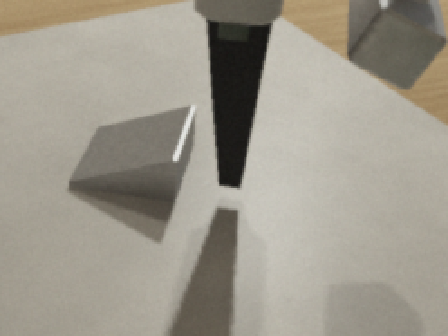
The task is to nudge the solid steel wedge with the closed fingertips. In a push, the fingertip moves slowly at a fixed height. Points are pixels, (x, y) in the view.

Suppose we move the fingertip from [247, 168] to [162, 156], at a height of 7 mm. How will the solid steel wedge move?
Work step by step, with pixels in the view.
In the view, it goes mostly left.
The center of mass is at [147, 153].
The push's line passes through the center of mass.
Pushing left, through the center of mass, slides it with almost no turn.
Answer: It slides along with almost no turn.
